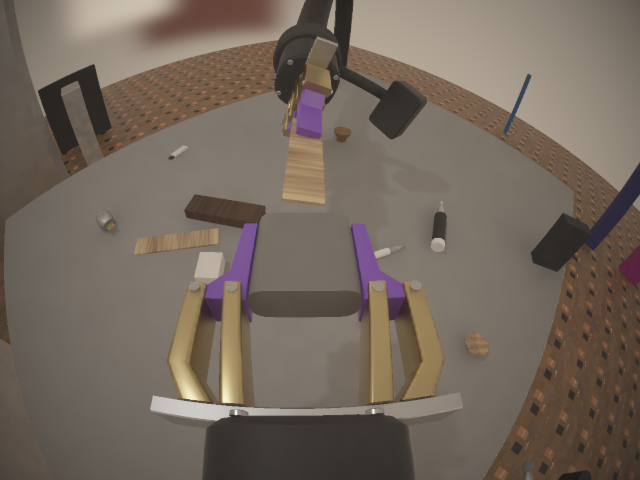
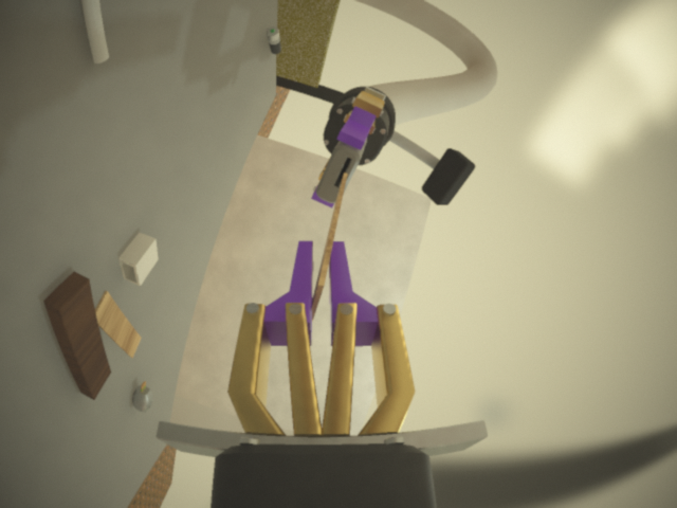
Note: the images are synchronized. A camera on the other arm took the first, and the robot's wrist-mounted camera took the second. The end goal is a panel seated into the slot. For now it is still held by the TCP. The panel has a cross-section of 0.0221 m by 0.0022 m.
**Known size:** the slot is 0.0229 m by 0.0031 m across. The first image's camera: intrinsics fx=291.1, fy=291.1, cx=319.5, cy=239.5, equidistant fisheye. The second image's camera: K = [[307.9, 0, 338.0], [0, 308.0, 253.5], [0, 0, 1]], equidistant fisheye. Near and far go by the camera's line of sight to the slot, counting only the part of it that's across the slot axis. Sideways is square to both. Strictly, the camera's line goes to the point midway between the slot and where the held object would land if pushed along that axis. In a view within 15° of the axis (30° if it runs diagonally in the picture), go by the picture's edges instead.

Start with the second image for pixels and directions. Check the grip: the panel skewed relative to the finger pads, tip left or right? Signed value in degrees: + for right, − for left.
9
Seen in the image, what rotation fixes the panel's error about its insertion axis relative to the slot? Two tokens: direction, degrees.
clockwise 8
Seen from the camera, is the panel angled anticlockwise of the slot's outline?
Yes
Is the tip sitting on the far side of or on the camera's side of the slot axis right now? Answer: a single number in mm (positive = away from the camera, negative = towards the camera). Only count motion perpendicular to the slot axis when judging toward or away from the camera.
5
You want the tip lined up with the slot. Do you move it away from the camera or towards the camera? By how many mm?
Towards, 5 mm
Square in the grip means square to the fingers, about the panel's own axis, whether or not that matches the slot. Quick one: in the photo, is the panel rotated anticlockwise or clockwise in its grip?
It's rotated clockwise in its grip.
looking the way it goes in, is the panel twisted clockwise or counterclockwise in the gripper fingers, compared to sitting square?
clockwise
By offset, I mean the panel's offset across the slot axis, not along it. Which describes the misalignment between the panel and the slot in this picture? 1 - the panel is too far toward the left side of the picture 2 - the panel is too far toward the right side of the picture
2
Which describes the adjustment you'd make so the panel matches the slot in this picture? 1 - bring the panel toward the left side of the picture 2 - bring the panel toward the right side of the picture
1
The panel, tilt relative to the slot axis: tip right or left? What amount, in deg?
Left, 4 degrees
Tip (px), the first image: [303, 202]
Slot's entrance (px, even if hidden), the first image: [313, 220]
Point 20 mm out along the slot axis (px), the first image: [313, 197]
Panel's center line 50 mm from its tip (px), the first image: [305, 151]
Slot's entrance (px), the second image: [342, 173]
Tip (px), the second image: [341, 188]
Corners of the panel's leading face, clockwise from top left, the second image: [344, 172], [347, 173], [338, 202], [335, 201]
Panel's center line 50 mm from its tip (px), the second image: [331, 232]
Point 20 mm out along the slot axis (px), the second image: [336, 185]
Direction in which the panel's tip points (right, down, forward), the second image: [0.11, -0.63, 0.77]
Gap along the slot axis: 10 mm
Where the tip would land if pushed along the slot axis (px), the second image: [344, 181]
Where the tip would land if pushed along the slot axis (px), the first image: [303, 215]
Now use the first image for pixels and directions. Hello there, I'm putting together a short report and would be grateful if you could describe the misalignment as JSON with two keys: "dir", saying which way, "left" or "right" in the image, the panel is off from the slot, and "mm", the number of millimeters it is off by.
{"dir": "left", "mm": 5}
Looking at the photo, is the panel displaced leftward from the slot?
Yes
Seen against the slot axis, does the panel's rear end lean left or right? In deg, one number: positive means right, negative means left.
1
